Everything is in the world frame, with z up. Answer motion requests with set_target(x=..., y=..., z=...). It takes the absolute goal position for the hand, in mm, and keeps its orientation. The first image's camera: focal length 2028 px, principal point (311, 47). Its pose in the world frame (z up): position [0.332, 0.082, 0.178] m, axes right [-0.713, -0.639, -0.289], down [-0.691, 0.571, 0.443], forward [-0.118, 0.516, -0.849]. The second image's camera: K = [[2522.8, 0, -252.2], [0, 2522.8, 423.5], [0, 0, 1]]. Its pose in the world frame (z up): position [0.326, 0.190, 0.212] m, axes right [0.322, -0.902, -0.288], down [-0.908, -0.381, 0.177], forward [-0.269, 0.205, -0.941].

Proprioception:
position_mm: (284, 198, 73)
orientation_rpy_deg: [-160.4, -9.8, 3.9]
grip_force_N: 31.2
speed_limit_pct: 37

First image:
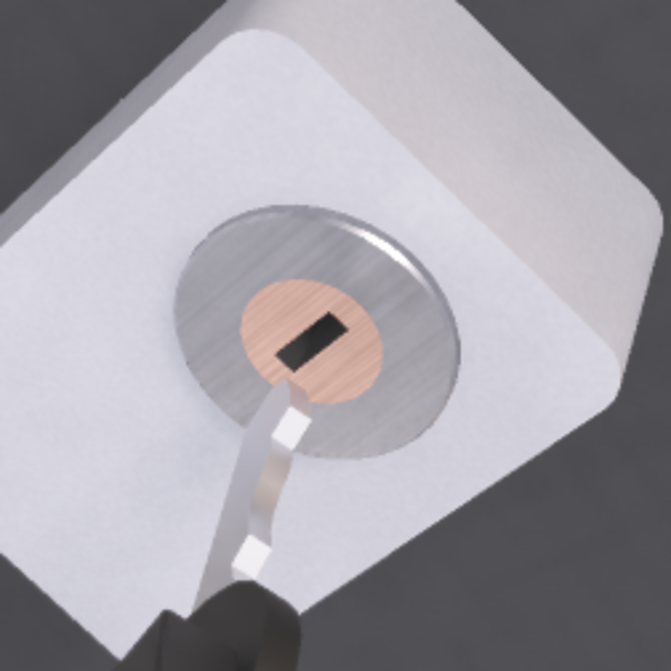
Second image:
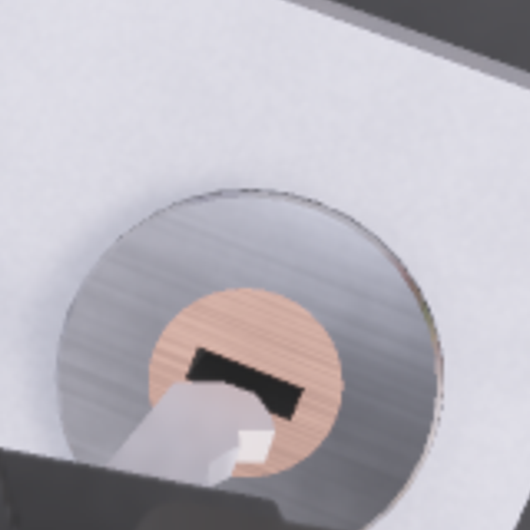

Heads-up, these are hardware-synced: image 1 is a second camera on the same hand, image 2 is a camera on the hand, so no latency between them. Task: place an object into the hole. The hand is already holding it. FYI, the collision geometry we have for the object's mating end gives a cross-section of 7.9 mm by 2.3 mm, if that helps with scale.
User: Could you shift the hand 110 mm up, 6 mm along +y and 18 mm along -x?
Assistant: set_target(x=266, y=204, z=183)
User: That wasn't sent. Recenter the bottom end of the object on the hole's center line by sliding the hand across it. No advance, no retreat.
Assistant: set_target(x=284, y=198, z=73)
